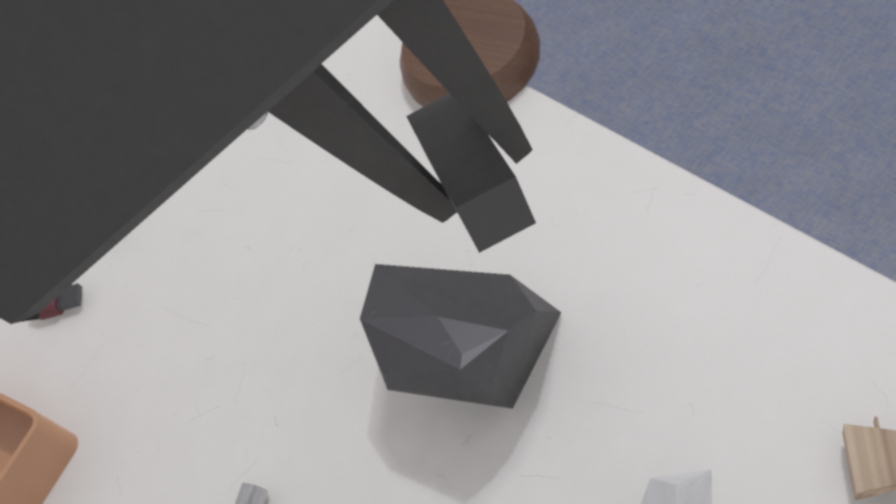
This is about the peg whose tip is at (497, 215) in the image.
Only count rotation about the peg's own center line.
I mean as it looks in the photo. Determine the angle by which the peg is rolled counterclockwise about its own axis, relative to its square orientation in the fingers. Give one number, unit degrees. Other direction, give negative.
-15
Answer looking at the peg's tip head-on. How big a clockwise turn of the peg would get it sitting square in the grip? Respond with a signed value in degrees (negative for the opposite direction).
-15
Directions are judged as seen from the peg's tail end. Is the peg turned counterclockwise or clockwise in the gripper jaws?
Counterclockwise
